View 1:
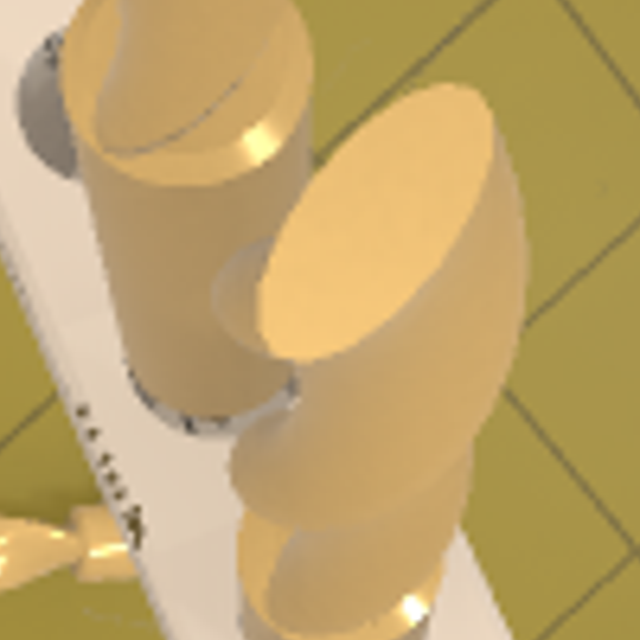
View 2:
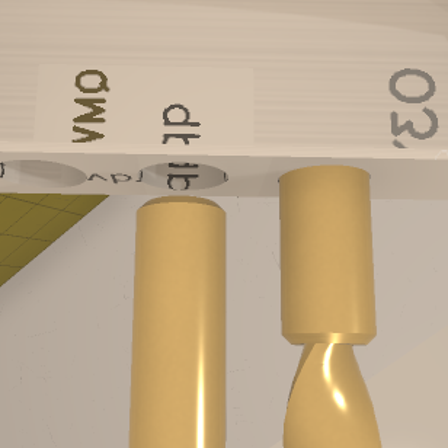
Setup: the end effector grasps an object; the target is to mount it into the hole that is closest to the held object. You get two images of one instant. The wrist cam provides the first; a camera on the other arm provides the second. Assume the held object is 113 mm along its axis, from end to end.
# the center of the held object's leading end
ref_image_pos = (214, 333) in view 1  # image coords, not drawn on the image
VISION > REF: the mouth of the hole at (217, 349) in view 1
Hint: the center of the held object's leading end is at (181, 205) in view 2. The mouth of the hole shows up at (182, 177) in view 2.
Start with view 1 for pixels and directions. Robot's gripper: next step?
It's lined up and straight, so push it straight in.
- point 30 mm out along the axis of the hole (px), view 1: (204, 213)
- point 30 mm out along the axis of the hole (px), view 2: (178, 401)
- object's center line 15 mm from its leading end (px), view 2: (179, 315)
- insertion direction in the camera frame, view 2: [0.01, -0.98, 0.21]
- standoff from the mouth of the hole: 4 mm
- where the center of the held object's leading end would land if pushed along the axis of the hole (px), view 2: (182, 177)
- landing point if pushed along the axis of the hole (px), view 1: (215, 348)
